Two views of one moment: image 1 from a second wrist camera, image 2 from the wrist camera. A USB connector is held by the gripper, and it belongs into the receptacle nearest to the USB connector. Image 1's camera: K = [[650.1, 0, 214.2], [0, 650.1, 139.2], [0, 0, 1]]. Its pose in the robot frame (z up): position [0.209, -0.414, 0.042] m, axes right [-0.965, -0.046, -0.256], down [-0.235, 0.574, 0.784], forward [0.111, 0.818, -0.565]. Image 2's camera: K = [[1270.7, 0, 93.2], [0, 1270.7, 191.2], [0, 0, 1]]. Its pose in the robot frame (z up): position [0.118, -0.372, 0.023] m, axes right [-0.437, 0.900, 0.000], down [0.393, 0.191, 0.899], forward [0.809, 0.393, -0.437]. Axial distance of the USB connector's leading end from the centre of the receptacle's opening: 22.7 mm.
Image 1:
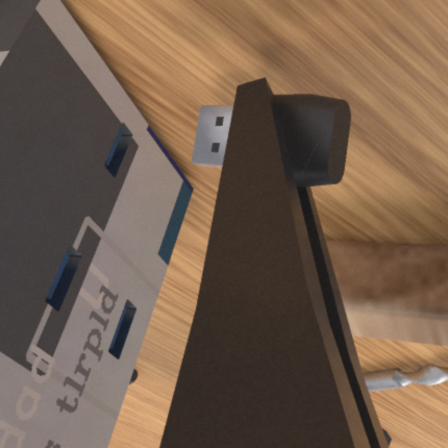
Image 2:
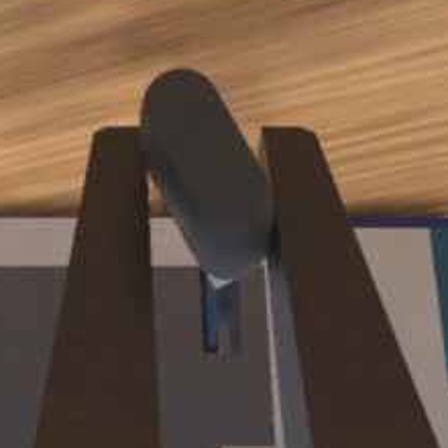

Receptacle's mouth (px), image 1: [119, 149]
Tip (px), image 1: [201, 135]
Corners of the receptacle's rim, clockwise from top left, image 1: [123, 121], [133, 134], [114, 178], [103, 165]
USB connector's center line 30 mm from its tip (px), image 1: [334, 141]
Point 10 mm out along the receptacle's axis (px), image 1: [156, 148]
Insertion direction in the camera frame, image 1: [-0.89, 0.04, 0.46]
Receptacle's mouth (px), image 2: [220, 306]
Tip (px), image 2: [207, 233]
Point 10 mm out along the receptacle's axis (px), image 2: [228, 276]
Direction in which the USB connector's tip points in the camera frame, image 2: [0.09, 0.28, 0.96]
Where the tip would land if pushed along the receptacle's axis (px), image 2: [192, 306]
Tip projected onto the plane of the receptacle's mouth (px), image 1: [111, 140]

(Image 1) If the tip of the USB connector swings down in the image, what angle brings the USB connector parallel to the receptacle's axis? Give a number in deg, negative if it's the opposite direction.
4.1

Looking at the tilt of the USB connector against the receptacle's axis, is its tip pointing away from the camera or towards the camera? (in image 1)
Away

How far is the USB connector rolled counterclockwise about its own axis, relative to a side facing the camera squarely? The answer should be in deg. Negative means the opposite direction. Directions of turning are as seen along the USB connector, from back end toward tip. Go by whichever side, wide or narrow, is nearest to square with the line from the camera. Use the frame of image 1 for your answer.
-10.7

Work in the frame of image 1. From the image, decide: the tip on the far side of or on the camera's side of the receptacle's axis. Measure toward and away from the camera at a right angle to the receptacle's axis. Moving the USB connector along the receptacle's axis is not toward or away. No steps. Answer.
Camera's side

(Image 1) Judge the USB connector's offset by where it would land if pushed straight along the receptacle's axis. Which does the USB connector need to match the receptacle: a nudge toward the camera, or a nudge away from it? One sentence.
It needs a nudge away from the camera.

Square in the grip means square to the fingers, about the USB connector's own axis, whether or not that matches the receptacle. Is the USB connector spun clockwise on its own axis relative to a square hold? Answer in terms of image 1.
No

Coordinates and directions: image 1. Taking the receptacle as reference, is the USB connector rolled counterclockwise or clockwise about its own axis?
Counterclockwise

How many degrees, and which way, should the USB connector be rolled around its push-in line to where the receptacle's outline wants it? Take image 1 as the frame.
26.4° clockwise.

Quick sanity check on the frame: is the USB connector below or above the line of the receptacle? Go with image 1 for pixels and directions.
Above

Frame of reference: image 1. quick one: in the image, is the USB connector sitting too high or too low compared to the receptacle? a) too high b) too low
a

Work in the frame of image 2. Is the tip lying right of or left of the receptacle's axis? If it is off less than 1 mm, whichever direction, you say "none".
Left
